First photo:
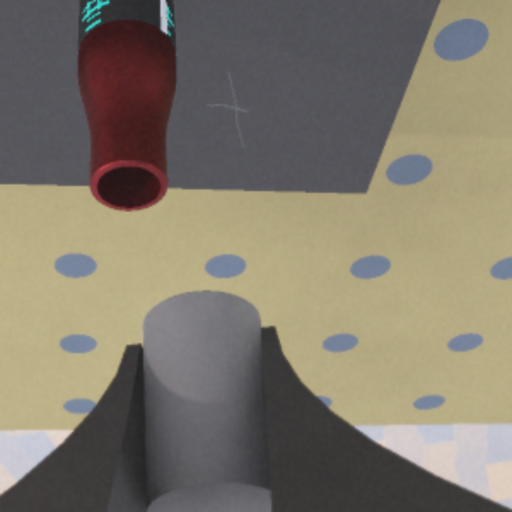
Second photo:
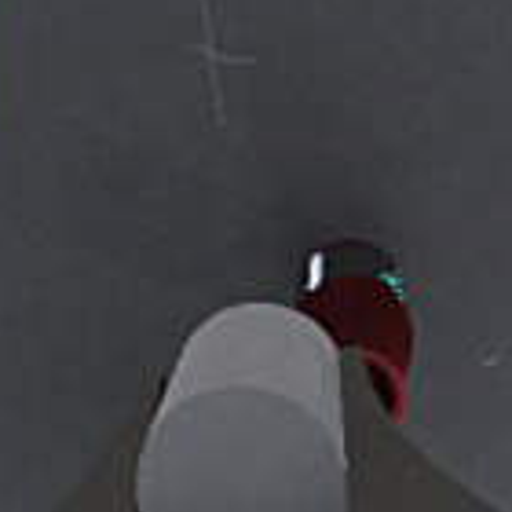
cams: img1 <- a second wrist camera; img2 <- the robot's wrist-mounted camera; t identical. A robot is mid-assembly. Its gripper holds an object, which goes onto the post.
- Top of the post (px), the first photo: [128, 187]
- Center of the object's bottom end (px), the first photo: [201, 322]
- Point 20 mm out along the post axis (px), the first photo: [130, 291]
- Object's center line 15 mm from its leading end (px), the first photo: [207, 411]
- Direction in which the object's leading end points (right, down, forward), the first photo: [-0.06, -0.79, 0.60]
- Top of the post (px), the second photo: [354, 398]
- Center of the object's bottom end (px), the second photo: [260, 384]
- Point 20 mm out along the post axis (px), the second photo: [356, 455]
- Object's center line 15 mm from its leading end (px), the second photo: [251, 431]
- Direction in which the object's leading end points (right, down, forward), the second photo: [0.06, -0.18, 0.98]
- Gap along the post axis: 20.9 mm
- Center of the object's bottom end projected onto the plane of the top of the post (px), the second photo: [269, 333]
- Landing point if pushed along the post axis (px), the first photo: [194, 216]
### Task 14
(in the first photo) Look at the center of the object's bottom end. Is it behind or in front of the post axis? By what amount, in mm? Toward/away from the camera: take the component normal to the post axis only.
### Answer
8.0 mm behind
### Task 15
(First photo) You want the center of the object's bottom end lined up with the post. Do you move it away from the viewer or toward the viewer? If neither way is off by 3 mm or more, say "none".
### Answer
Toward
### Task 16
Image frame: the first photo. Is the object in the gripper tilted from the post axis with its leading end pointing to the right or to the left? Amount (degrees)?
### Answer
0 degrees
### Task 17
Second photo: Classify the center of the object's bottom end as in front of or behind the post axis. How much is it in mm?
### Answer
7.5 mm in front
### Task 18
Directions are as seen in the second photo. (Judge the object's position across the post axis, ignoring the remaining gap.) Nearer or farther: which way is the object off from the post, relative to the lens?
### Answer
Nearer
